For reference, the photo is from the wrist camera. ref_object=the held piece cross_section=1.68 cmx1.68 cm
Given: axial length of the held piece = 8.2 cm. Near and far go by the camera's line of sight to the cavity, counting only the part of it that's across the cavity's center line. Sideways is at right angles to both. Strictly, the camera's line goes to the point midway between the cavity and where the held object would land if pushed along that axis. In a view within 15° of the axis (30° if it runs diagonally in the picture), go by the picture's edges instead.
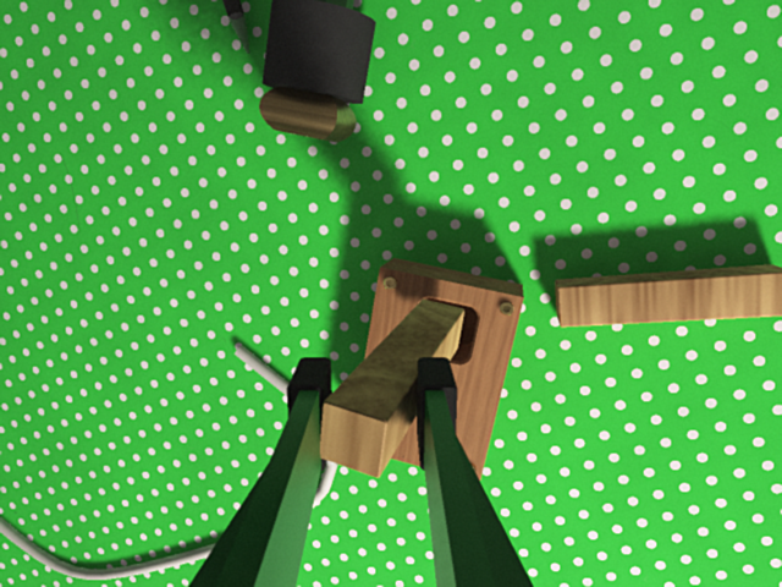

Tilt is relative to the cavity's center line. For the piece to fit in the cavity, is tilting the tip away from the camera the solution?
Yes
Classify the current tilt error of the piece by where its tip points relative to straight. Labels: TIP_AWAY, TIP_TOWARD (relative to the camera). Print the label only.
TIP_TOWARD
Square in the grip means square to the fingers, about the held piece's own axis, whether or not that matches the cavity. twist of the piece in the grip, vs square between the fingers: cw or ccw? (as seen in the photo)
cw
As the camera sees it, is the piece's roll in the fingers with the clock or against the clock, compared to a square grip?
with the clock
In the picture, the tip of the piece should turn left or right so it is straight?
left
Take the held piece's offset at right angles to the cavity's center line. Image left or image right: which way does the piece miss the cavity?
Image left
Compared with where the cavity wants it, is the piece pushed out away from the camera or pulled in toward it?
Pulled in
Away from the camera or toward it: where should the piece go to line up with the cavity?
Away from it
